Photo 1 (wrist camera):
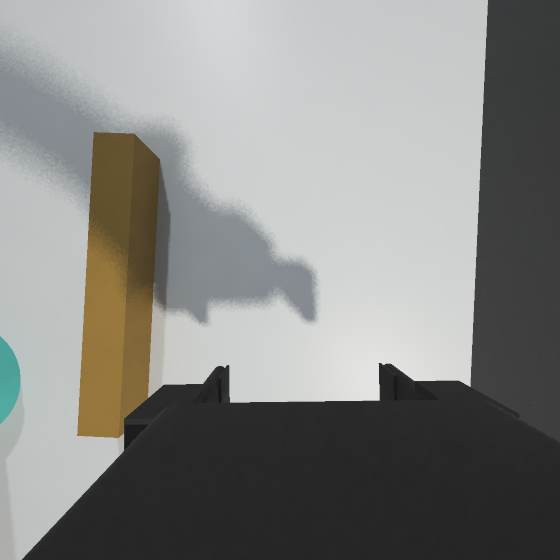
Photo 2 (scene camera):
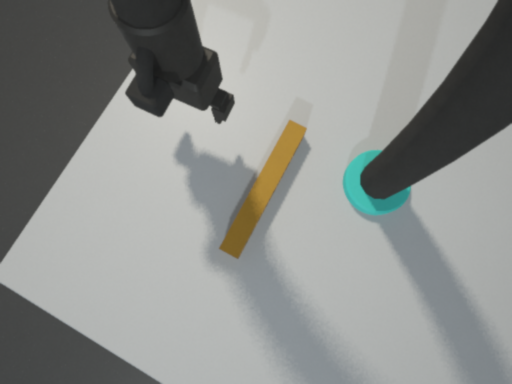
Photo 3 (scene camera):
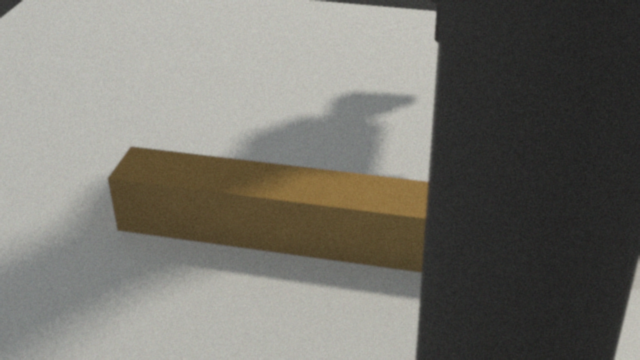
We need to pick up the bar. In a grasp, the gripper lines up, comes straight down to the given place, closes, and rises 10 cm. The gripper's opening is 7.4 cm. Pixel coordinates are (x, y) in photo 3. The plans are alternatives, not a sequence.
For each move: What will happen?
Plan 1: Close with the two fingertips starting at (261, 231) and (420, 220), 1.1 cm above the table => A finger hits the bar on the way in.
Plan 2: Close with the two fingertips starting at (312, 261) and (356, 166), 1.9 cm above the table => It's held firmly, and lifts cleanly.
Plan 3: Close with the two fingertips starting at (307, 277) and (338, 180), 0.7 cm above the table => It's held firmly, and lifts cleanly.
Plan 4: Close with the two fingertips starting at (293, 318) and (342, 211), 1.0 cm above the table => A finger hits the bar on the way in.
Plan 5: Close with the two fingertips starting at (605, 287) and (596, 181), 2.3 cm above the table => The fingers miss it, and close on air.
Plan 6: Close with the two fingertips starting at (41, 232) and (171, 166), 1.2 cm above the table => A finger catches its edge, and pushes it aside.
